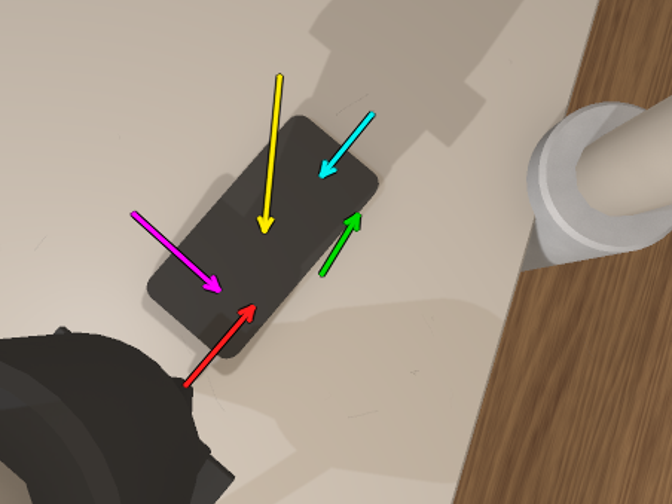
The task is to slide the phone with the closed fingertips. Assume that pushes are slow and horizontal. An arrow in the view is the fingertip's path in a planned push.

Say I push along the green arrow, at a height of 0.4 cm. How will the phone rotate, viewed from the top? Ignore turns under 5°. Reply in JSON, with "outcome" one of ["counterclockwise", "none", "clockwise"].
{"outcome": "none"}
